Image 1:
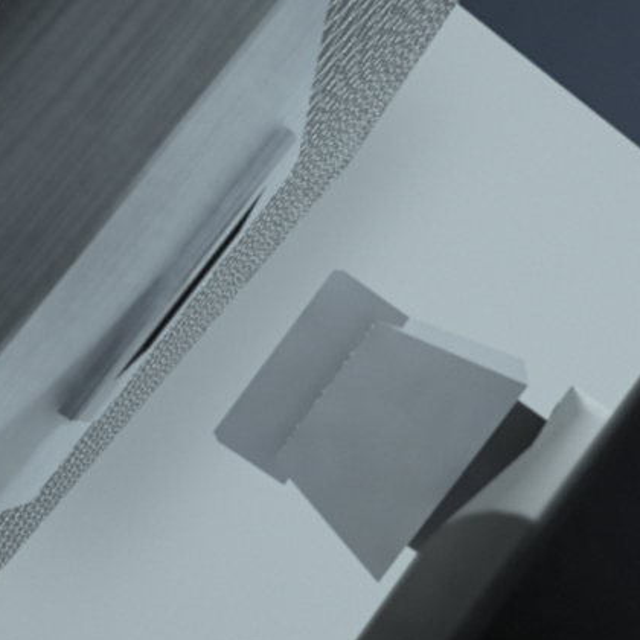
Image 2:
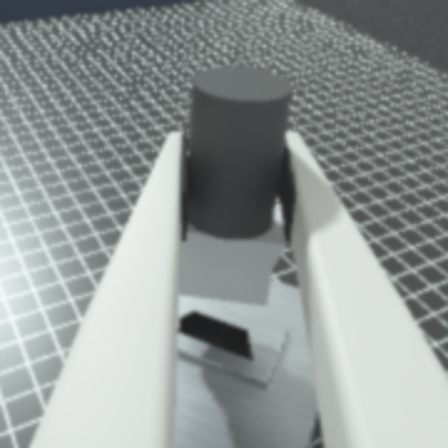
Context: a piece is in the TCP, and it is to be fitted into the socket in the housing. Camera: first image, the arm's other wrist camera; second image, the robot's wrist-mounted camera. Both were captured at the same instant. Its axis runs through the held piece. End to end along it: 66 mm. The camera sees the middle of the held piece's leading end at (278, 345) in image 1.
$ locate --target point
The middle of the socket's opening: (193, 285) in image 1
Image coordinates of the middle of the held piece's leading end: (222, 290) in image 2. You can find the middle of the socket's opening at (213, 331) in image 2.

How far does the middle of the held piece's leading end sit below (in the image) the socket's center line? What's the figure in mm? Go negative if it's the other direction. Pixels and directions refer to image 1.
0.1
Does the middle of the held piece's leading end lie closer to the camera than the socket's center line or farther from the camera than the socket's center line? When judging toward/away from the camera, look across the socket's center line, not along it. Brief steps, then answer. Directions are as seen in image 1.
Image 1: leading end at (278, 345), socket at (193, 285)
Image 2: leading end at (222, 290), socket at (213, 331)
Let g be the gap along the axis, d the offset away from image 1's camera, and s the offset downward in image 1
s ≈ 0.1 mm
In image 1 it looks 12.2 mm out along the axis: 1.0 g + 0.09 d = 12.2
In image 2 it looks 11.7 mm out along the axis: 0.68 g + 0.71 d - 0.19 s = 11.7
Solving: g = 11.7 mm, d = 5.3 mm
Final answer: Farther
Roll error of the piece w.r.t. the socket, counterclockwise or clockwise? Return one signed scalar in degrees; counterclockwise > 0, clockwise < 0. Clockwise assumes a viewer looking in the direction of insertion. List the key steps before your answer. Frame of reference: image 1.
Across its leading end, its midline runs from (222, 420) to (334, 269)
Matched to the socket, that would run from (219, 422) to (335, 269)
So it's rolled about 16° counterclockwise
Final answer: 16
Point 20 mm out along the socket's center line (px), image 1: (335, 383)
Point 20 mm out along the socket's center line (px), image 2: (218, 280)
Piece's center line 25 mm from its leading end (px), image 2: (228, 222)
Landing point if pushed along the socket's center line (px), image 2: (219, 319)
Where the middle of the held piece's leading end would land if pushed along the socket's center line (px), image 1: (196, 288)
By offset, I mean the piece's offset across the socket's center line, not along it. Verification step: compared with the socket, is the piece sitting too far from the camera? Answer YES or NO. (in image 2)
YES
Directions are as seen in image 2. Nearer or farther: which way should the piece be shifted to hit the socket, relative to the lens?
Nearer
